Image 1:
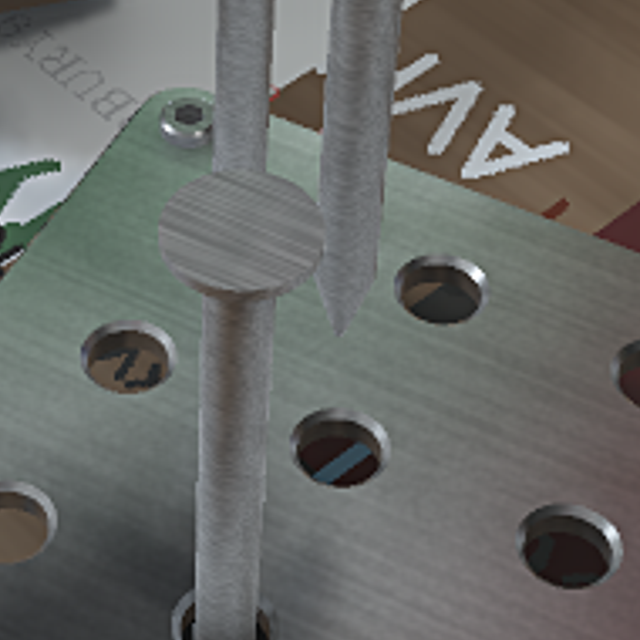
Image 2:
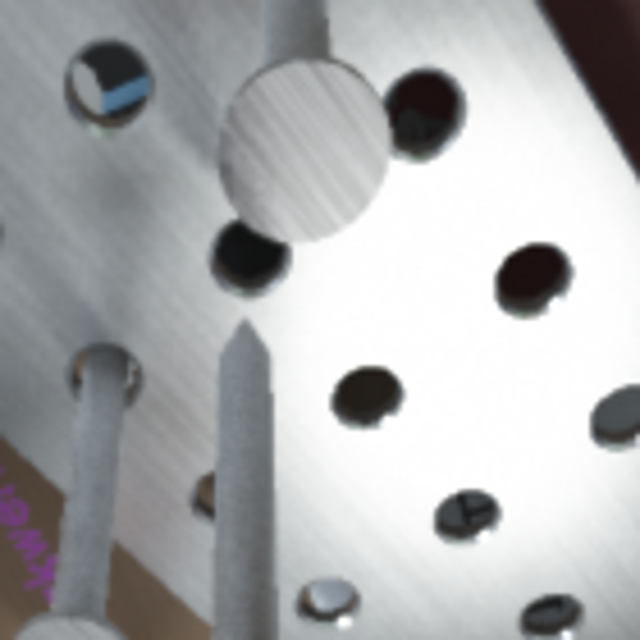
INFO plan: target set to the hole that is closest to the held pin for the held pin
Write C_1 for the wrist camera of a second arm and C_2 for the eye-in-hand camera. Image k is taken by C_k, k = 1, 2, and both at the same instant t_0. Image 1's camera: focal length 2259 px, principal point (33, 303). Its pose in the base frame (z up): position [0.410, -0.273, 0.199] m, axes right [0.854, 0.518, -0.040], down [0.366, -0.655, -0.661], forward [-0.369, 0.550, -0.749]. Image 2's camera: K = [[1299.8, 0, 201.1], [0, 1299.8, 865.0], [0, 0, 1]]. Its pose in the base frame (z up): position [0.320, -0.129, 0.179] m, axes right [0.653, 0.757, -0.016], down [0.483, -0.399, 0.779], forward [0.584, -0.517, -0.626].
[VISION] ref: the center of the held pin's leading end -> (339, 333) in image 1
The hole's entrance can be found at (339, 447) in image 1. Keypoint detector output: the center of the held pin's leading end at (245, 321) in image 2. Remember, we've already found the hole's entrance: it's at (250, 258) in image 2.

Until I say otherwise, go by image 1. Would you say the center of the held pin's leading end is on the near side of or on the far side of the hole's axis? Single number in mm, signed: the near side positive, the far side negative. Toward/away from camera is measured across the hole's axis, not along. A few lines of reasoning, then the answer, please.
Image 1: tip at (339, 333), hole at (339, 447)
Image 2: tip at (245, 321), hole at (250, 258)
Let g be the gap along the axis, d the offset away from image 1's camera, and s the offset to the right in image 1
s ≈ -0.9 mm
In image 1 it looks 8.6 mm out along the axis: 0.62 g + 0.79 d = 8.6
In image 2 it looks 5.1 mm out along the axis: 0.44 g - 0.78 d + 0.45 s = 5.1
Solving: g = 13.3 mm, d = 0.4 mm
Answer: -0.4
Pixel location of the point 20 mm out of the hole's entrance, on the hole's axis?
(356, 281)
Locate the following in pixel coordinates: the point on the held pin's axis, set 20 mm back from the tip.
(354, 147)
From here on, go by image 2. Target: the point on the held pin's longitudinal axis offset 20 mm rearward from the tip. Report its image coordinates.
(245, 449)
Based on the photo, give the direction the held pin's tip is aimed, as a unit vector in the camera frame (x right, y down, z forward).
[0.02, -0.78, 0.63]
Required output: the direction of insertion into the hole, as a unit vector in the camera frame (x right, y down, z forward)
[0.02, -0.78, 0.63]
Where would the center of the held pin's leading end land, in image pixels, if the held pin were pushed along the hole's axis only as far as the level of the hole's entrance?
(244, 249)
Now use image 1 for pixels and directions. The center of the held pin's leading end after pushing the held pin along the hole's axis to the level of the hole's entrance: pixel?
(329, 441)
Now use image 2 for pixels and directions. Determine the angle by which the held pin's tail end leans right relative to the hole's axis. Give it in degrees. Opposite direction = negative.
0
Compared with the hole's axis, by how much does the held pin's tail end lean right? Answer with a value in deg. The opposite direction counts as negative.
0
